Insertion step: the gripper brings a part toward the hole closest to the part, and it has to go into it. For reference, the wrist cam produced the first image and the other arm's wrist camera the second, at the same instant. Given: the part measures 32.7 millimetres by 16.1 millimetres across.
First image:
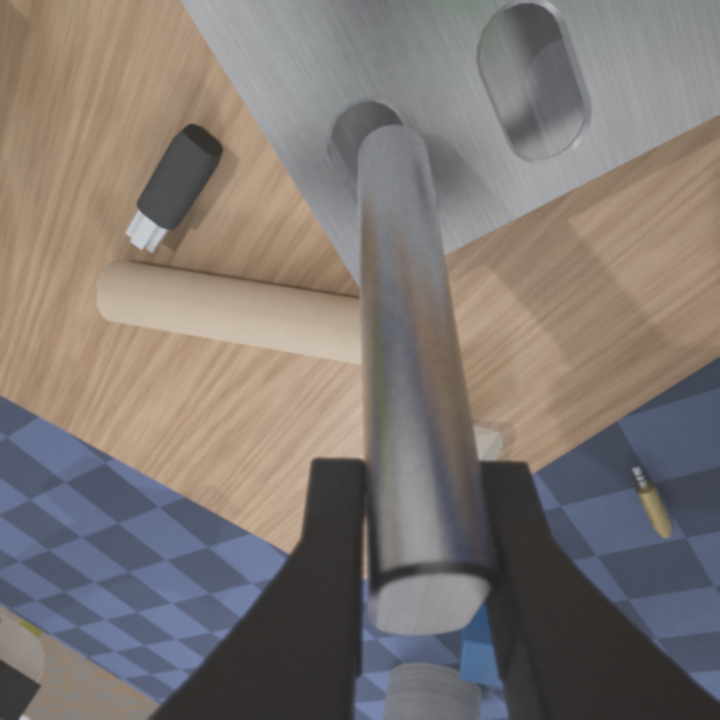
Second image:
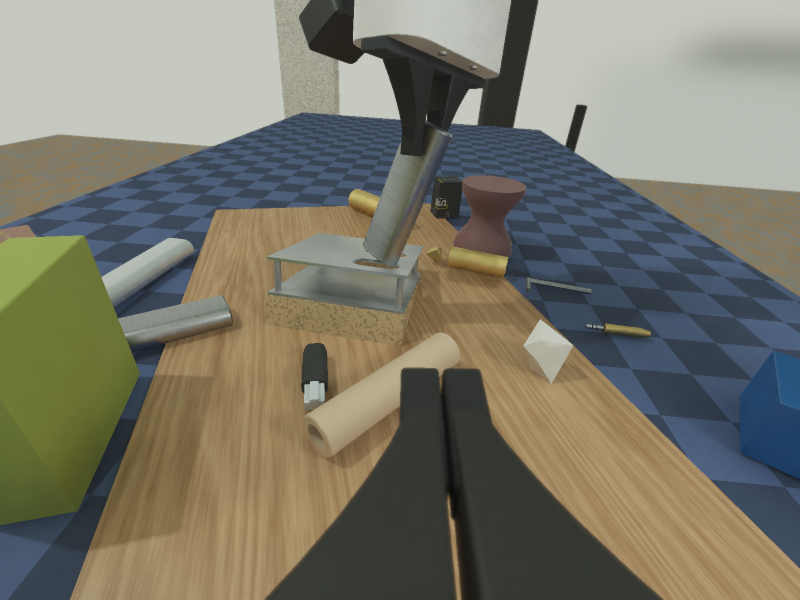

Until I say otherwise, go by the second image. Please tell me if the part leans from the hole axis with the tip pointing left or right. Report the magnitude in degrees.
left, 16°
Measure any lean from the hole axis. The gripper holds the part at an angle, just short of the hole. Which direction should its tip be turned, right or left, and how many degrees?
Right, 16 degrees
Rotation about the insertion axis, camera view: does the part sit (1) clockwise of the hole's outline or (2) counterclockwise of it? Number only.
1
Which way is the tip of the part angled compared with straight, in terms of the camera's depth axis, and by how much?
Away from the camera, 12°
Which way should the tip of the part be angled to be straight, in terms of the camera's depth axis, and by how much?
Toward the camera, 12°
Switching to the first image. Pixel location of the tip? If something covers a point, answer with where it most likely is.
[390, 185]
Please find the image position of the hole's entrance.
[384, 173]
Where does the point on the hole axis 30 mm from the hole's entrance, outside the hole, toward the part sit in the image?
[388, 209]
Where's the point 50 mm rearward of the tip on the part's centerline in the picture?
[404, 342]
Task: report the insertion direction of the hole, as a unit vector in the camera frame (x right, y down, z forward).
[0.01, -0.53, 0.85]
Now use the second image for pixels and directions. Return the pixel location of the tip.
[379, 255]
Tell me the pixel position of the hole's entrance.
[376, 263]
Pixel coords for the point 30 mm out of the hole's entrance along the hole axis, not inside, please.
[379, 224]
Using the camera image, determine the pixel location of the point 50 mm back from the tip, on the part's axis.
[403, 194]
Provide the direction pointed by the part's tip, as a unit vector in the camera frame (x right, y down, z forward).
[-0.37, 0.79, 0.49]
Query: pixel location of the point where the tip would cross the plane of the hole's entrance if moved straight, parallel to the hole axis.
[378, 263]
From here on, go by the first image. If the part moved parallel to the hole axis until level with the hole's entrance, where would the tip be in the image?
[389, 178]
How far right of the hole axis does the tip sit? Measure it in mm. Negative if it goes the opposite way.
1
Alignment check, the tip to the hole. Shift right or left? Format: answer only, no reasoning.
left
